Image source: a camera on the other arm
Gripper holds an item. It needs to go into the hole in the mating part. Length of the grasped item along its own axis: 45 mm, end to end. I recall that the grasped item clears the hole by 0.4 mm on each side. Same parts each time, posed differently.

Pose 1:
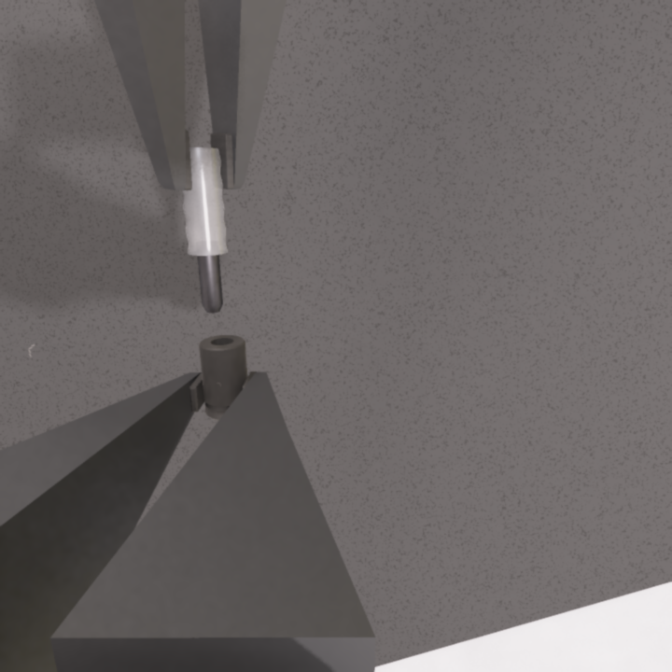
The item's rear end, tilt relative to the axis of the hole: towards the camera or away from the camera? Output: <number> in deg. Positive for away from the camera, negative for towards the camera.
0
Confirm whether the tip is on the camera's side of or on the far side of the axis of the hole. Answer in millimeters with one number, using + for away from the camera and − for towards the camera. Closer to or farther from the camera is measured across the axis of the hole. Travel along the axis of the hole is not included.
0.5
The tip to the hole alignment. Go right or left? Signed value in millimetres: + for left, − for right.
-1.8
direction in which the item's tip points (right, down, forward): [0.00, 0.95, 0.31]

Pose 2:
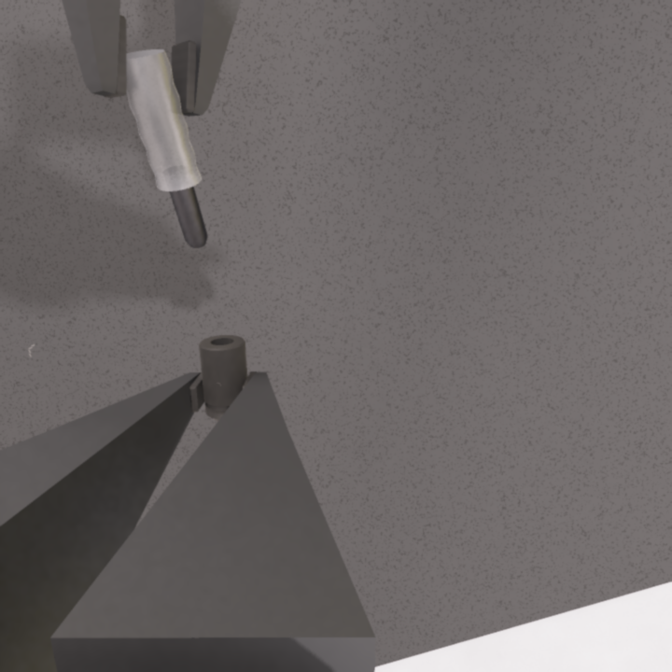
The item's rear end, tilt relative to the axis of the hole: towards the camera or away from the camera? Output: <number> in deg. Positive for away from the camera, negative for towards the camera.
-19
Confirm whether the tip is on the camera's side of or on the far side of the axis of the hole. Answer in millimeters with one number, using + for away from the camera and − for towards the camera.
-5.8
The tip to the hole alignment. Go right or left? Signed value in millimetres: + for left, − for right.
-4.1
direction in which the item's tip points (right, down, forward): [0.09, 0.77, 0.63]

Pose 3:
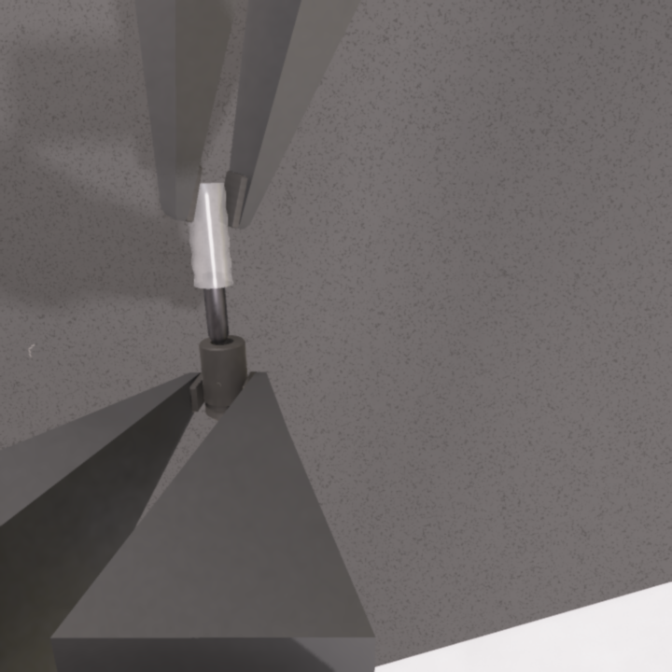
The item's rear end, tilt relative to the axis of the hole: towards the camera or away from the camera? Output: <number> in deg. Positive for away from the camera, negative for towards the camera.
0
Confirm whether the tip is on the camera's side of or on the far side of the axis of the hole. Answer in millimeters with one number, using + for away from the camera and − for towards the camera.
-1.4
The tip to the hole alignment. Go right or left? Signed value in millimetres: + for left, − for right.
-0.8
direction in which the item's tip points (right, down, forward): [0.01, 0.95, 0.32]

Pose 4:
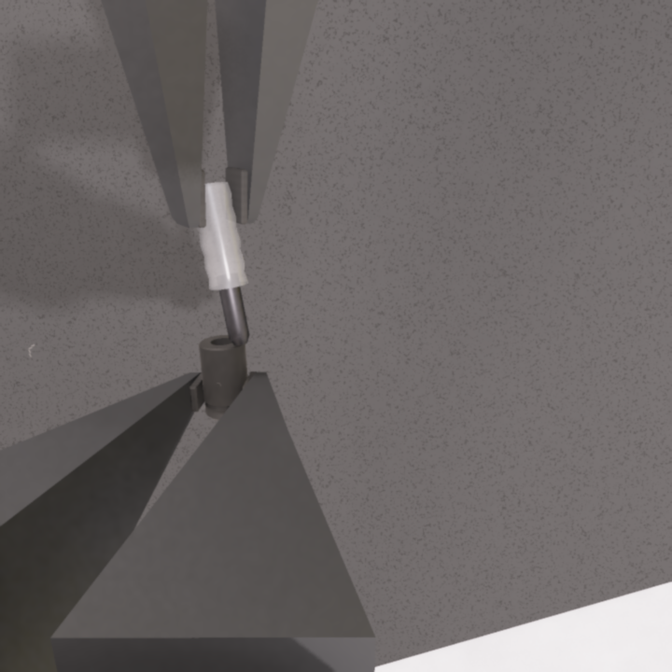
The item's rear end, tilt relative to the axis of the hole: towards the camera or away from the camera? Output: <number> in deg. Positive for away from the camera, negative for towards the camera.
5
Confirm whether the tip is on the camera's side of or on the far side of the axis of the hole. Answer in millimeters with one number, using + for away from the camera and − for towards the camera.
-5.6
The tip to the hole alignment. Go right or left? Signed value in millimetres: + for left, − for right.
5.3
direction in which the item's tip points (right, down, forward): [0.14, 0.95, 0.26]

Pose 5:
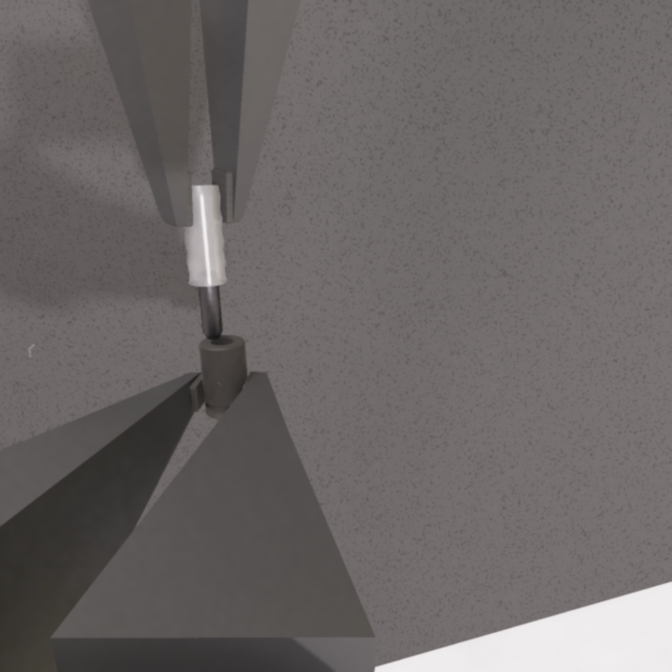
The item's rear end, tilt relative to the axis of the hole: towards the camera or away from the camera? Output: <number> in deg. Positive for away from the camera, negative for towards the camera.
0
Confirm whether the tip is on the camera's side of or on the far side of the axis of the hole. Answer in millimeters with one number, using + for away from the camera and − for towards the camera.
4.0
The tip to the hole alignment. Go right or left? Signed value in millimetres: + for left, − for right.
-2.5
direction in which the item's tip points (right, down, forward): [0.01, 0.95, 0.32]

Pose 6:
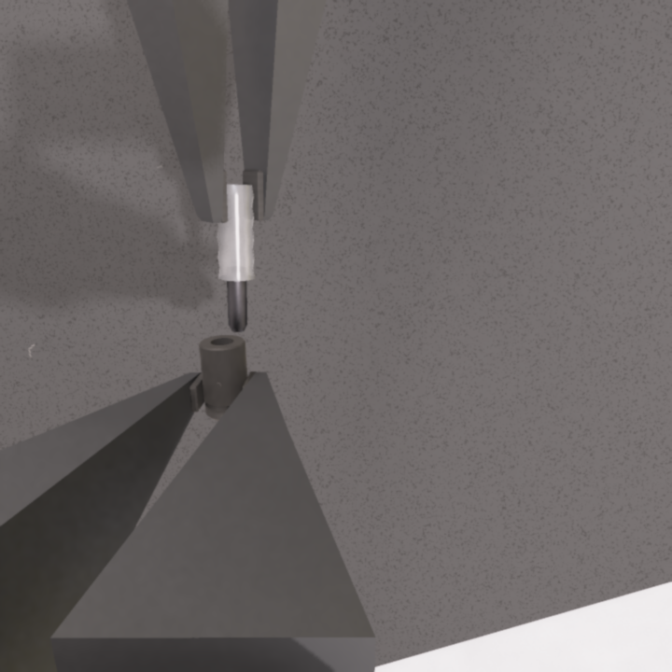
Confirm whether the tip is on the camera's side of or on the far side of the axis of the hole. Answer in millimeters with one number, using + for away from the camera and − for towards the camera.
9.1
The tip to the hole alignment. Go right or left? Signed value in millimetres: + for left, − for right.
5.1
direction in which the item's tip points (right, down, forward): [-0.04, 0.95, 0.31]

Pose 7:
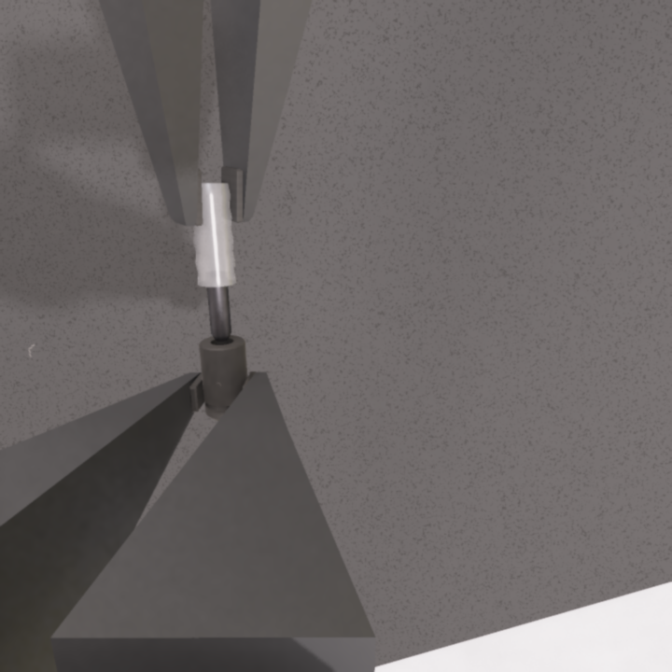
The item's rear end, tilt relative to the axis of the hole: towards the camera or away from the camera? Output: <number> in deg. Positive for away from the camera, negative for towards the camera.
0
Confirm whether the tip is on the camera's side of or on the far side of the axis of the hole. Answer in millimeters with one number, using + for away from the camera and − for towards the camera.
0.0
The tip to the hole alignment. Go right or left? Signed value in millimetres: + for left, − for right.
0.0
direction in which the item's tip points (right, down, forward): [0.00, 0.95, 0.31]
